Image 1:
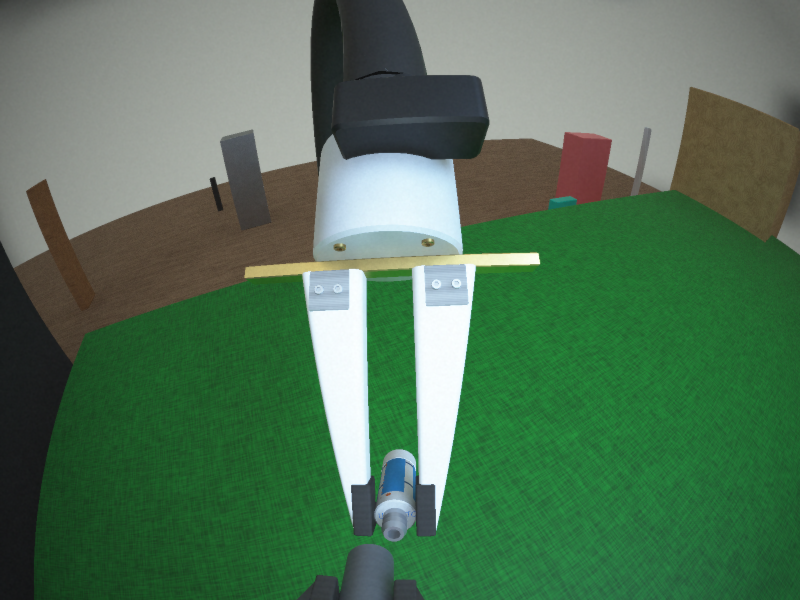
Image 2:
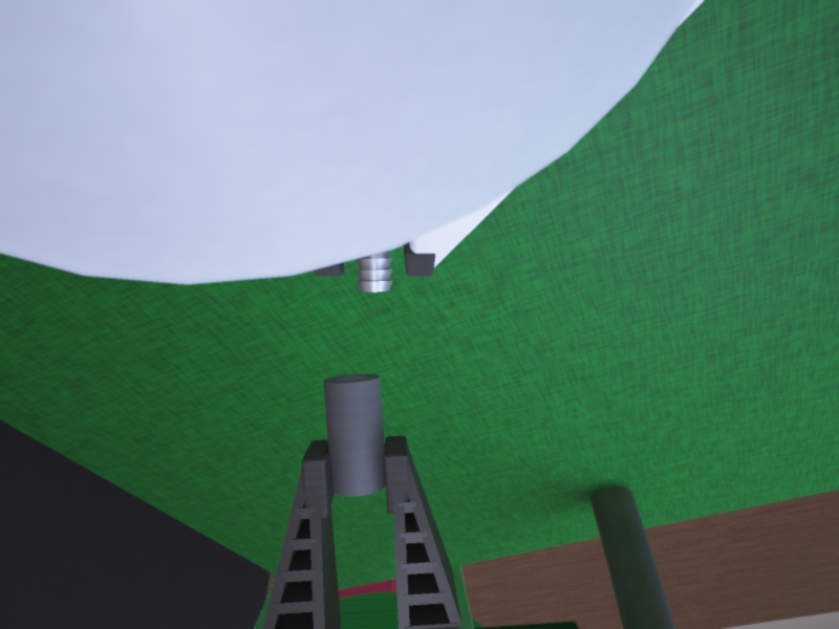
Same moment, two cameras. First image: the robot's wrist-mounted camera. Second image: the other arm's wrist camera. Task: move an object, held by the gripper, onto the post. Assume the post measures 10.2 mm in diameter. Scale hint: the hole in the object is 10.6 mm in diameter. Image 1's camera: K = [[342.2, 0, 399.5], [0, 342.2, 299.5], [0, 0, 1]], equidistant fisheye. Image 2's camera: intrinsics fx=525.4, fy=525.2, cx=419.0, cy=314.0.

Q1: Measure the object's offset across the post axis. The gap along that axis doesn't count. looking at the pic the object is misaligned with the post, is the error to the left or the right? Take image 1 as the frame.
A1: to the left
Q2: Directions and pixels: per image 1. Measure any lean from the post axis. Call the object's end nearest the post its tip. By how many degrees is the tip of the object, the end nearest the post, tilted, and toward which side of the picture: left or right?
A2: 2° to the left
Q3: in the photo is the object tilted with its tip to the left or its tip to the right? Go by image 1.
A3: left
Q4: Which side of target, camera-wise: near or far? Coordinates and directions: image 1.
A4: Near.
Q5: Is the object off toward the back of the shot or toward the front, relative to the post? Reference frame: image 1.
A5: Toward the front
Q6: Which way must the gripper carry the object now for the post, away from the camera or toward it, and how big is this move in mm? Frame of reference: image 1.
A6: Away from the camera, 5.4 mm.
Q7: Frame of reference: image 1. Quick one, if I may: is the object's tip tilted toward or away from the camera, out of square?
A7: Away
